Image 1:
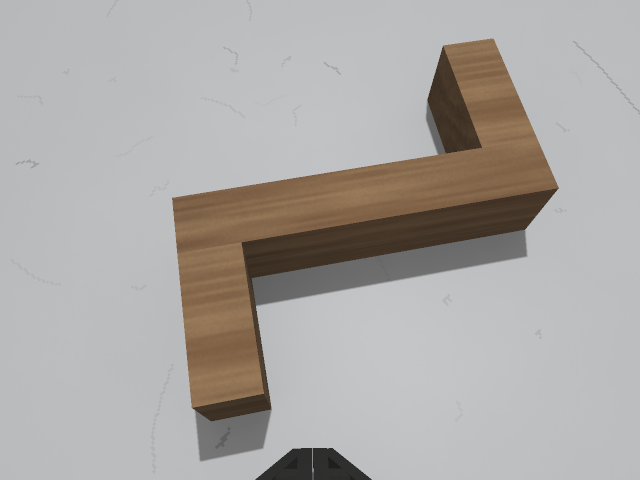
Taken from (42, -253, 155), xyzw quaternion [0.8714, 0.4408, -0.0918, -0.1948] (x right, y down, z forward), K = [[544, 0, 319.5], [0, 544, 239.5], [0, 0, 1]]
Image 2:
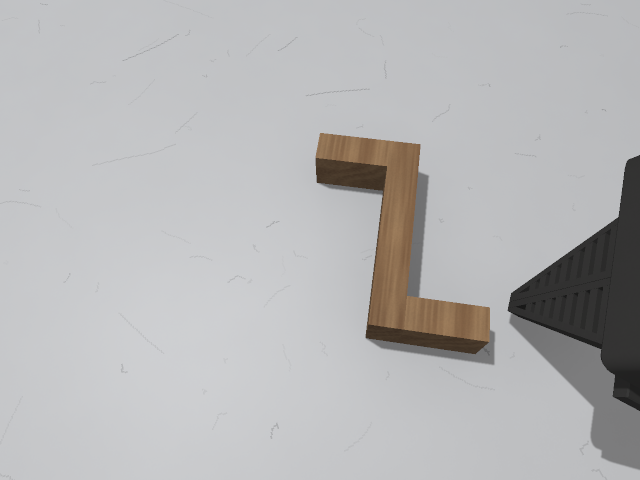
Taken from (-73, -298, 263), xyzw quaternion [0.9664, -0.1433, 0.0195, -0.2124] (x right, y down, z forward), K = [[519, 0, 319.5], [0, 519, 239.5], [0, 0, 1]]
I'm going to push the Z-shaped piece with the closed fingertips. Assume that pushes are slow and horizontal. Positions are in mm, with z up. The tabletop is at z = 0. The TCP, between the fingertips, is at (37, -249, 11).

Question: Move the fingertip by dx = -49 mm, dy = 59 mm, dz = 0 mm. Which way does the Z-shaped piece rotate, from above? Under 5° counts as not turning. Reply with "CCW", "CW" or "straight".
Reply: straight
